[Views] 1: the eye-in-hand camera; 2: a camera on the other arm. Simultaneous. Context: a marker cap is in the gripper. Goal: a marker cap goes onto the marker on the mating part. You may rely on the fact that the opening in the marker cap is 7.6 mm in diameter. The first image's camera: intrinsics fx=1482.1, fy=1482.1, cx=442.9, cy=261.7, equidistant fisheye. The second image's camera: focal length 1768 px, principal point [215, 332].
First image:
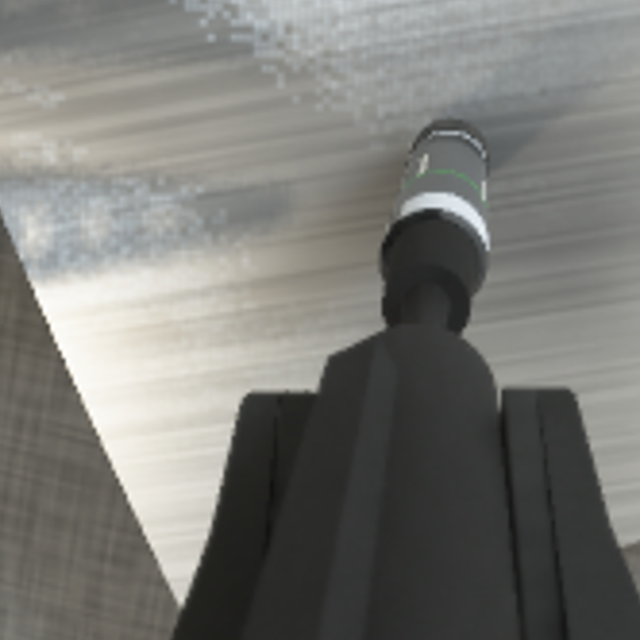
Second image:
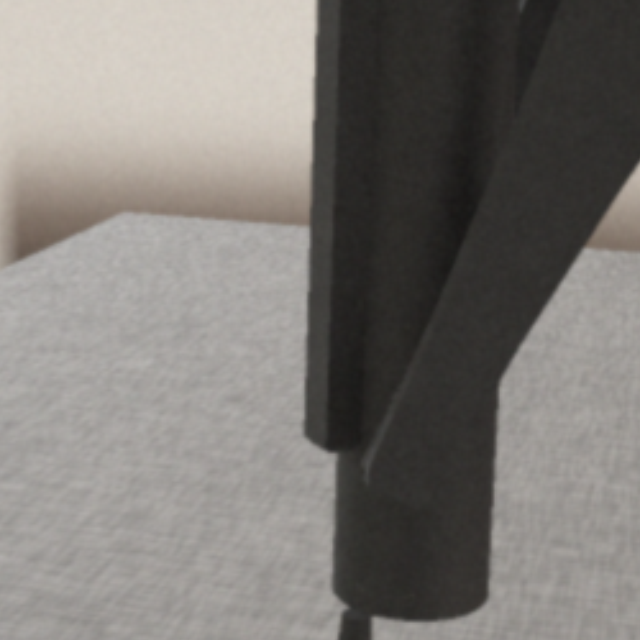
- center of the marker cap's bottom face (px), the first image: [416, 400]
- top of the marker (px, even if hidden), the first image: [420, 342]
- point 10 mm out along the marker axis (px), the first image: [412, 390]
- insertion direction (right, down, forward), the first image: [0.03, -0.22, 0.97]
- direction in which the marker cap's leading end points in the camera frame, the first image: [0.01, -0.21, 0.98]
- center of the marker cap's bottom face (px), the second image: [409, 595]
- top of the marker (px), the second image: [356, 614]
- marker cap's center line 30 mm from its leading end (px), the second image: [429, 141]
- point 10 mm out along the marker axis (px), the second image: [364, 470]
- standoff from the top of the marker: 1.6 mm
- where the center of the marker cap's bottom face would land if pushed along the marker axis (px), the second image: [408, 617]
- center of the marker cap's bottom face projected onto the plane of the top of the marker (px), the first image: [417, 393]
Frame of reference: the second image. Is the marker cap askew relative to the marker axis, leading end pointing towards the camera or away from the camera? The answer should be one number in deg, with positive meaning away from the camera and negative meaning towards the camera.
-1
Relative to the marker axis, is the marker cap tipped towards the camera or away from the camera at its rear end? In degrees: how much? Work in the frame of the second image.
away, 1°
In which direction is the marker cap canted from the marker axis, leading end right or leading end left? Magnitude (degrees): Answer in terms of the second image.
right, 1°
